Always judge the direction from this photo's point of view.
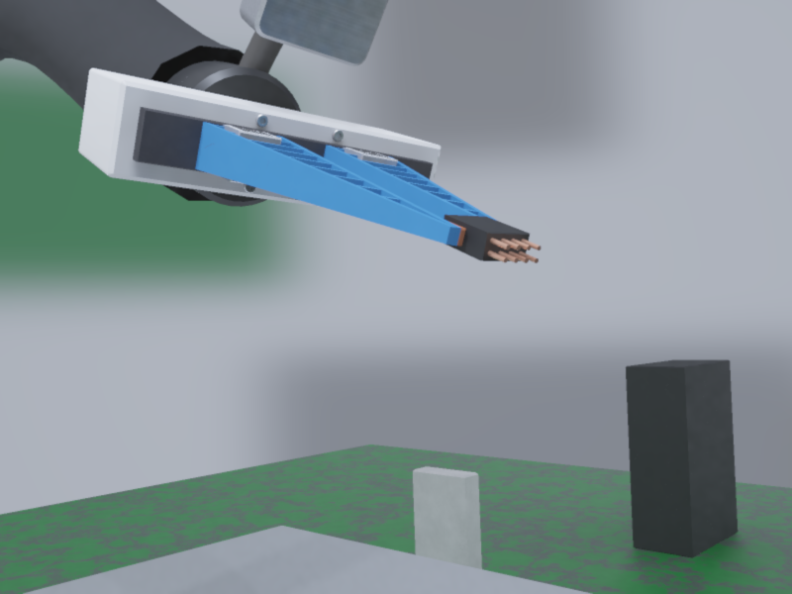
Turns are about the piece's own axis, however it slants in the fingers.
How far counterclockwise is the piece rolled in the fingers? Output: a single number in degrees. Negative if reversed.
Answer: 4.9
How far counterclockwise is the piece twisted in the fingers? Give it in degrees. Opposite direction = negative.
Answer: 4.9
